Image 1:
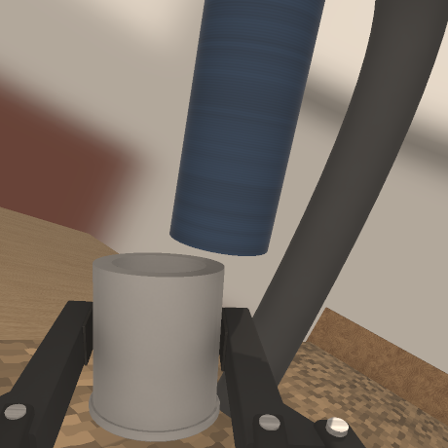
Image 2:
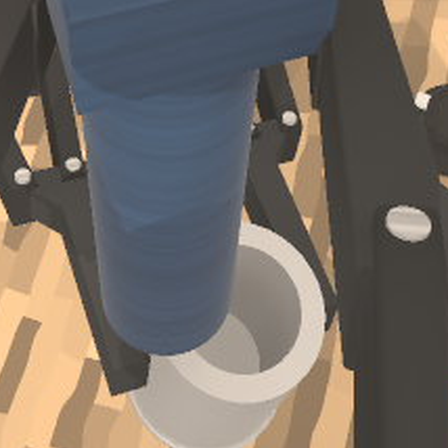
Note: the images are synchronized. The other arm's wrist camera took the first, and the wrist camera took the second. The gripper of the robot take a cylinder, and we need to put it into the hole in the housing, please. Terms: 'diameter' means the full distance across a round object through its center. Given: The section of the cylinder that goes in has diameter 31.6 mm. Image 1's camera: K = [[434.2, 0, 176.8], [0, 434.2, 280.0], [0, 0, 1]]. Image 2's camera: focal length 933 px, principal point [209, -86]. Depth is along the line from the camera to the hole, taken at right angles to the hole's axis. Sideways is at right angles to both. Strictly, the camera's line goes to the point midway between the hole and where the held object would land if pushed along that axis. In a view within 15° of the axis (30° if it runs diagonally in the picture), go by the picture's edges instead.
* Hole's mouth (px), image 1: [159, 263]
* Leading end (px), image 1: [218, 240]
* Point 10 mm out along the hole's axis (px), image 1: [160, 233]
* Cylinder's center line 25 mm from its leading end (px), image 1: [233, 160]
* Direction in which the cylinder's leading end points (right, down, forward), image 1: [-0.15, 0.93, 0.33]
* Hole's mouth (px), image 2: [240, 306]
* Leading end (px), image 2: [167, 288]
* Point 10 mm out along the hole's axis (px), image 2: [248, 293]
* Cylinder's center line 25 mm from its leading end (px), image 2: [167, 240]
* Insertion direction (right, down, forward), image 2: [-0.18, 0.65, 0.74]
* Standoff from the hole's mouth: 9.2 mm
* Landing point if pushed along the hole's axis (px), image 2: [161, 301]
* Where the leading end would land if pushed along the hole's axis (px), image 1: [216, 269]

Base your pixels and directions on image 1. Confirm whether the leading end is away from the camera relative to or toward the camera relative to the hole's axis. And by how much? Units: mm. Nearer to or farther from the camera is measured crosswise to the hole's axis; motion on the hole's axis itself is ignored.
6.1 mm toward

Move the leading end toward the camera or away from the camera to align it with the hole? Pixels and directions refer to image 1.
Away

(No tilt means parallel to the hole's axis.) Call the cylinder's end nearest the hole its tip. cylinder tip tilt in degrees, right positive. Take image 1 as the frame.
-7

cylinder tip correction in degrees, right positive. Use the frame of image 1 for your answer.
7

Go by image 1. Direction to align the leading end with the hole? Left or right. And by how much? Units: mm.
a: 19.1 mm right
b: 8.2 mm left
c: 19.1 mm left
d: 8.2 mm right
c

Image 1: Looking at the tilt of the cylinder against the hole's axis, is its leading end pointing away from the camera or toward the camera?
Away

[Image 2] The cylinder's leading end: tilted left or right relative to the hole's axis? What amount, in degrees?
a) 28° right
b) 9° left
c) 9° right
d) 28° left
c

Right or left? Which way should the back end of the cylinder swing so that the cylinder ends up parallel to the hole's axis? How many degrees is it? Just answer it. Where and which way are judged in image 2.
9° right
